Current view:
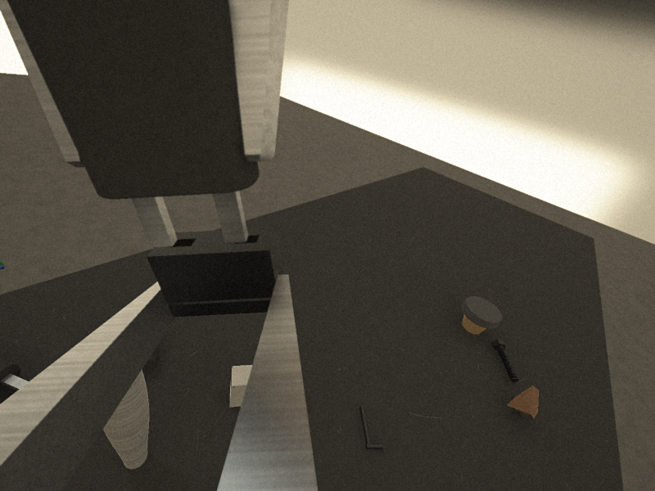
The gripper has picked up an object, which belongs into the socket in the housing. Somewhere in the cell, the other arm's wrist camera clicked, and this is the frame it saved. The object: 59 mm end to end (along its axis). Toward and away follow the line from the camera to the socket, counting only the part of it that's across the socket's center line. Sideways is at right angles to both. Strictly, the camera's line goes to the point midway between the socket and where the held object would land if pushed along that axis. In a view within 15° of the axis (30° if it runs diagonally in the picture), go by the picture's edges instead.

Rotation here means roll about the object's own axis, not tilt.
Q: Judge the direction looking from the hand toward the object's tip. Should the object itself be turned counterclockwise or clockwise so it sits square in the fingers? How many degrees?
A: 5° clockwise
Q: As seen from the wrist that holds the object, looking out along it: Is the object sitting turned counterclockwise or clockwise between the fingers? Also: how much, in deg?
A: 5° counterclockwise
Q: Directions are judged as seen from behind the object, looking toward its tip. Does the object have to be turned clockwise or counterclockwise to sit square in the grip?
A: Clockwise
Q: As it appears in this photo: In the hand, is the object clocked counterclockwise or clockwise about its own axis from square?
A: Counterclockwise
